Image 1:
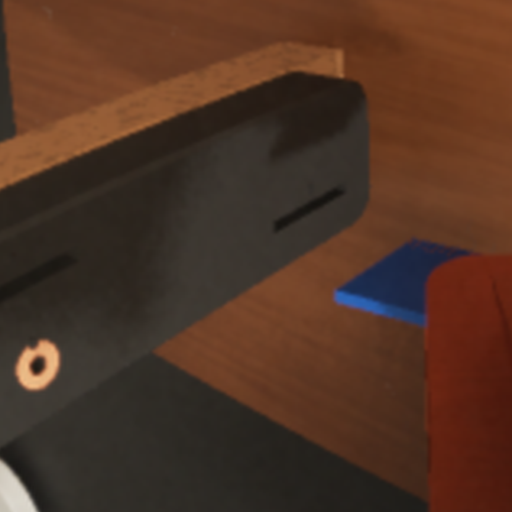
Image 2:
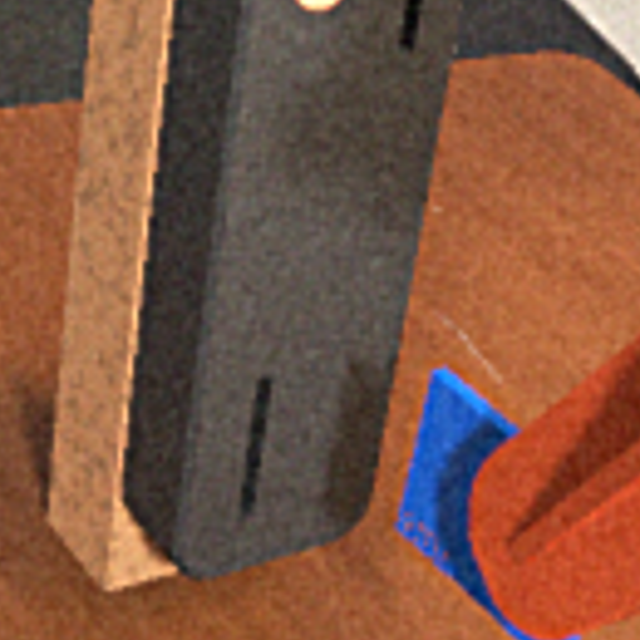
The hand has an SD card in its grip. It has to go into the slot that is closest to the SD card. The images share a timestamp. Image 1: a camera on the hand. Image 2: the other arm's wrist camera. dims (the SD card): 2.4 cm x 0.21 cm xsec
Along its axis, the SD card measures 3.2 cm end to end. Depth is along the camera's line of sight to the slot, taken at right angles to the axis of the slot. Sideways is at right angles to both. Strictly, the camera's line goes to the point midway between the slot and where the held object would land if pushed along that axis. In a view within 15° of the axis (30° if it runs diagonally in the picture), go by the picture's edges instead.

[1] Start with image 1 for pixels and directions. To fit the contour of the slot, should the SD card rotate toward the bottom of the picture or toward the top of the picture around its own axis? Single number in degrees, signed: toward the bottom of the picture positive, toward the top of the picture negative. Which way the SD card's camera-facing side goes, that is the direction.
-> +2
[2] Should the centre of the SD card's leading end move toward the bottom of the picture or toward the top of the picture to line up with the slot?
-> Up
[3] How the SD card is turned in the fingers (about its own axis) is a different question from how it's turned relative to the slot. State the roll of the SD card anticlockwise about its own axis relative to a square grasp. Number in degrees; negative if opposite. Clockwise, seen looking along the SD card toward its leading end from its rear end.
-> 0
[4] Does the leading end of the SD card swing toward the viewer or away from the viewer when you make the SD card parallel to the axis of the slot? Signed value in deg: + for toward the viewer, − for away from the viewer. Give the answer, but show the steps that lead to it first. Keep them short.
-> If it were straight, the SD card would be seen about 59° from end-on
It's seen about 58° from end-on
Its rear end leans 59 - 58 = 1° toward the viewer, so its leading end points away from the viewer
Answer: +1
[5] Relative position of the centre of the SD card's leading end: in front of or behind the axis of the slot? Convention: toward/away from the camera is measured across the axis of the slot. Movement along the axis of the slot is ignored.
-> In front
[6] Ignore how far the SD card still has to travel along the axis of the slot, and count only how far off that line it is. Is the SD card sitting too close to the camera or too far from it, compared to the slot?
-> Too close
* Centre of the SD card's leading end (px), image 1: [375, 267]
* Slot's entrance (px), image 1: [311, 206]
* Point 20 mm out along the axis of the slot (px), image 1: [390, 228]
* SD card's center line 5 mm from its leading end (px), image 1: [399, 274]
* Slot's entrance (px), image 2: [254, 450]
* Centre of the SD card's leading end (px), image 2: [419, 448]
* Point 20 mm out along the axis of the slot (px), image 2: [334, 532]
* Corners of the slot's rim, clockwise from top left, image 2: [257, 378], [273, 375], [252, 518], [236, 522]
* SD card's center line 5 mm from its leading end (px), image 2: [443, 470]
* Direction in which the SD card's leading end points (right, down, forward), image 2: [-0.57, -0.50, 0.65]
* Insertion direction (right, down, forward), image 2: [-0.54, -0.49, 0.68]
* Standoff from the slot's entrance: 30.0 mm
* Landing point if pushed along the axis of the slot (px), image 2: [290, 327]
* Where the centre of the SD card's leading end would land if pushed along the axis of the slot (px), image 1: [247, 228]
